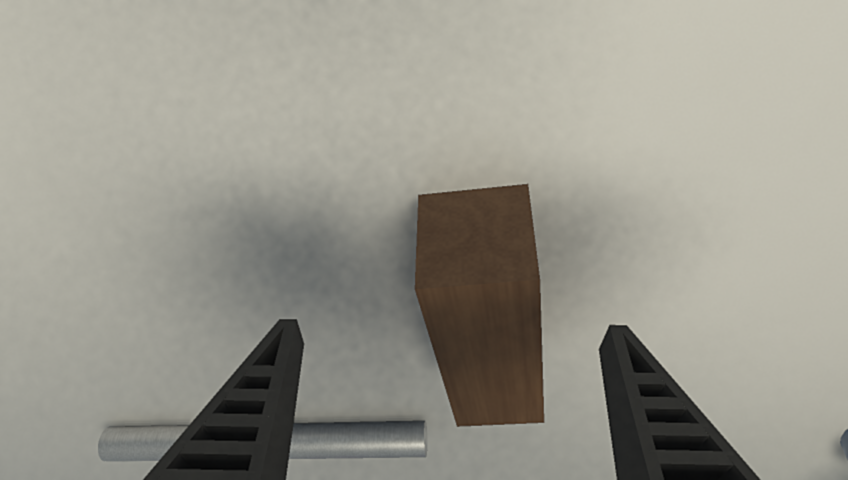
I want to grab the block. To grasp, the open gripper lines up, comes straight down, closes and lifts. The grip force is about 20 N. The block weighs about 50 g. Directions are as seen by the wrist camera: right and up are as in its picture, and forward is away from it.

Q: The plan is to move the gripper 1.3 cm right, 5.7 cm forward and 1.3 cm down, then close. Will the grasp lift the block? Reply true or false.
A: true

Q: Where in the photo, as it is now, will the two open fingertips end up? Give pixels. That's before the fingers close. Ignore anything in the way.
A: [384, 345] and [591, 349]
